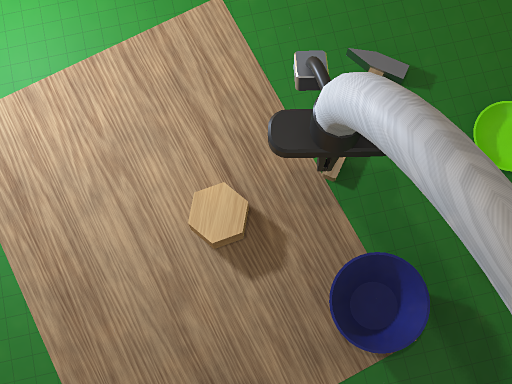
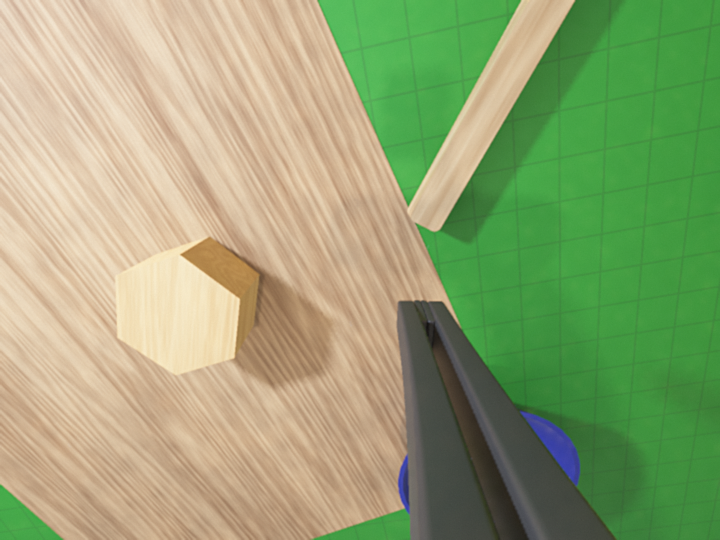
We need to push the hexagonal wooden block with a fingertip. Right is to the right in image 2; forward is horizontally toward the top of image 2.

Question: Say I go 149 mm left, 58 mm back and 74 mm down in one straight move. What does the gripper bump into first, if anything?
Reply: The hexagonal wooden block
